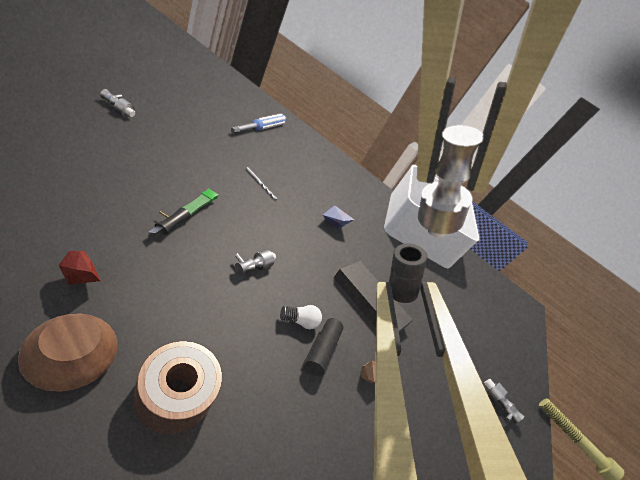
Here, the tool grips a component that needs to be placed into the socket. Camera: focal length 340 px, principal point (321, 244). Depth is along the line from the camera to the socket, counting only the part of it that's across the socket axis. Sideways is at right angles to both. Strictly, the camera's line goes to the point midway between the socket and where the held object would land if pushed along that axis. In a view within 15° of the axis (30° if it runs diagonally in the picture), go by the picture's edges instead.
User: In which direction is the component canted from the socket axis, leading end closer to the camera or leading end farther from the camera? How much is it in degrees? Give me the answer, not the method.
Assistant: farther, 5°

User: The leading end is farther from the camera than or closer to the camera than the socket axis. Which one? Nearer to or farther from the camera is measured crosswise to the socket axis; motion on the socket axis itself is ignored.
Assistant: farther

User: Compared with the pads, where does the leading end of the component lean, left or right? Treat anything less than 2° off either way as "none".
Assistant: none

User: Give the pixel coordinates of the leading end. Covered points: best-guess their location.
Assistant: (437, 231)

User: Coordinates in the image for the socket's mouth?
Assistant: (410, 253)

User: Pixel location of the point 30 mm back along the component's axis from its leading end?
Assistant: (455, 163)

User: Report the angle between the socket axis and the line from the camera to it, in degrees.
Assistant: 48°

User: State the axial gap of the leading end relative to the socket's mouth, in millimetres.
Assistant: 11.7 mm

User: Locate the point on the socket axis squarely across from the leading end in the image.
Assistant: (415, 231)

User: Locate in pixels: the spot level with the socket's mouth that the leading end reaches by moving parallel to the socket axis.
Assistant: (431, 253)

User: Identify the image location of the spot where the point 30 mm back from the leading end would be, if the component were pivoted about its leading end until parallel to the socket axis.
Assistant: (455, 159)

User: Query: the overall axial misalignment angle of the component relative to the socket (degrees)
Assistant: 5°
